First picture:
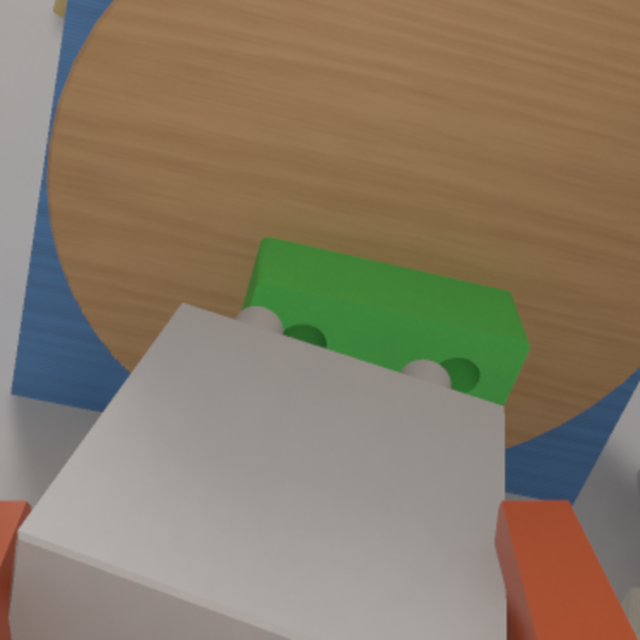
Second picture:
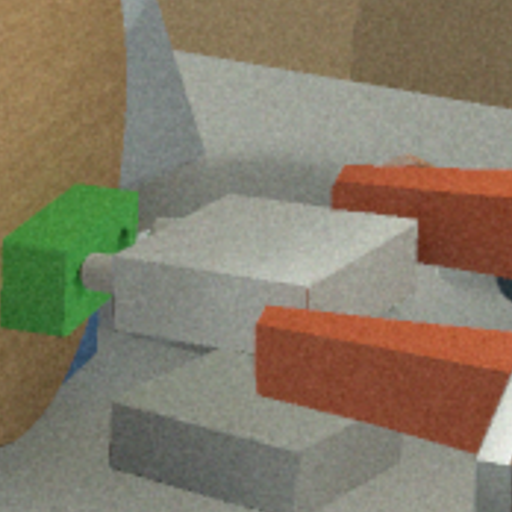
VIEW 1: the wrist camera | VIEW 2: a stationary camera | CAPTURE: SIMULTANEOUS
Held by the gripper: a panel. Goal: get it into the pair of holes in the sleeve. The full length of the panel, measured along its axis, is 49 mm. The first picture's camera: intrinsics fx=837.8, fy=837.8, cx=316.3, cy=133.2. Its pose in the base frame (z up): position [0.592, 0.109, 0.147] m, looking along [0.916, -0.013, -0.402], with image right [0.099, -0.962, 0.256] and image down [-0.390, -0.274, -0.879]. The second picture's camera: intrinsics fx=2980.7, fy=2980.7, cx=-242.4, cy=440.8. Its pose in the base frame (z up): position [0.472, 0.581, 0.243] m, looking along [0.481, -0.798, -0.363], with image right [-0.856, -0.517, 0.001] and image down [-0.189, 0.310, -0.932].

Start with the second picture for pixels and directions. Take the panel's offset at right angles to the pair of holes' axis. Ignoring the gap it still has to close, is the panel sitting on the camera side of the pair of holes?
Yes

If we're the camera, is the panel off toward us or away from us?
toward us

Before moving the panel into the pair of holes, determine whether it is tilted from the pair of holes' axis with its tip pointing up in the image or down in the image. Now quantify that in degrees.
Up, 1°

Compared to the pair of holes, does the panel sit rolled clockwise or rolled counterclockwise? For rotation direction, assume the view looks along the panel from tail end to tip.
Counterclockwise

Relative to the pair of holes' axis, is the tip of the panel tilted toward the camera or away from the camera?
Away

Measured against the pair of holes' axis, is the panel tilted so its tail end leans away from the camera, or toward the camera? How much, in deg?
Toward, 13°

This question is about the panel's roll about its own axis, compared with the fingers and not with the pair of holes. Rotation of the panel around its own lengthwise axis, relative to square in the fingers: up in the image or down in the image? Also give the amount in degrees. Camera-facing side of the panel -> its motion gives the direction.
Up, 13°
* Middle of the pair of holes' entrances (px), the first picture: (379, 360)
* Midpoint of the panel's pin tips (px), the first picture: (341, 352)
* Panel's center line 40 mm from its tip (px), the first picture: (264, 591)
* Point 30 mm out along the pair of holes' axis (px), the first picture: (397, 535)
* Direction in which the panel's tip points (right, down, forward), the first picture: [0.20, -0.30, 0.93]
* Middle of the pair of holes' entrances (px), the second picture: (102, 262)
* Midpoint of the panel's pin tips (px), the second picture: (123, 252)
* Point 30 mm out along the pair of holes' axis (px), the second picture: (257, 284)
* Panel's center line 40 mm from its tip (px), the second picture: (317, 282)
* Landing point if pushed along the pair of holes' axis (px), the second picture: (90, 247)
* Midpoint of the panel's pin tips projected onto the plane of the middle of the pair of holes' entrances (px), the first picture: (340, 323)

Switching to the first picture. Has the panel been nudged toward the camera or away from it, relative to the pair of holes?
Toward it

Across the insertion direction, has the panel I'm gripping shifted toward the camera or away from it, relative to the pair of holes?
It has shifted toward the camera.

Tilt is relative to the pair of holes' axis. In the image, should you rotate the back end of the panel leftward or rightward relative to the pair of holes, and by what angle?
Rightward, 11°

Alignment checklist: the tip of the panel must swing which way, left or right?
left
